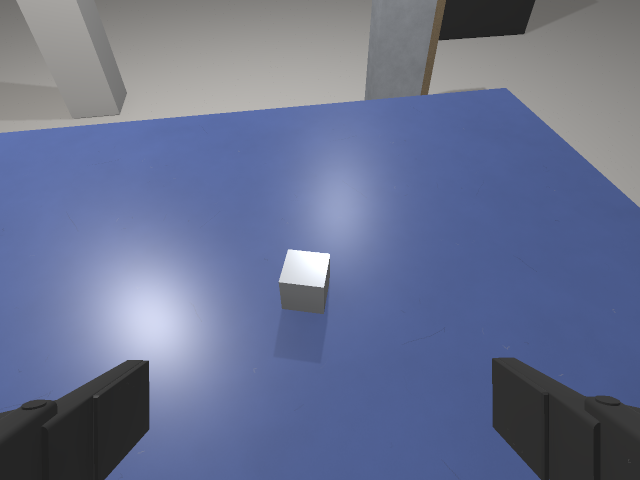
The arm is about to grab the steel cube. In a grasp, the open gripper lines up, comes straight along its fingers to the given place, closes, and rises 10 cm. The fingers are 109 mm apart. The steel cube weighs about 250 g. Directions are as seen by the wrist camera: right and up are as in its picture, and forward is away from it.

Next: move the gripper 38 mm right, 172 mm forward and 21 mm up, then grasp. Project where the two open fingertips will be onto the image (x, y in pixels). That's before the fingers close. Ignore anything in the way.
(298, 278) and (446, 277)

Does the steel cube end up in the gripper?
No.

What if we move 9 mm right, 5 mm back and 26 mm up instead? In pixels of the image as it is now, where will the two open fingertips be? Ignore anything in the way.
(171, 316) and (527, 314)

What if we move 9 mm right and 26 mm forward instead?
(201, 368) and (486, 366)

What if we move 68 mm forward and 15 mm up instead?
(208, 309) and (432, 308)

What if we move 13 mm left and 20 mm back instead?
(69, 423) and (474, 420)

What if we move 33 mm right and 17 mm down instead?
(252, 446) and (594, 444)

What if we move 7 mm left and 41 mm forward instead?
(174, 357) and (434, 355)
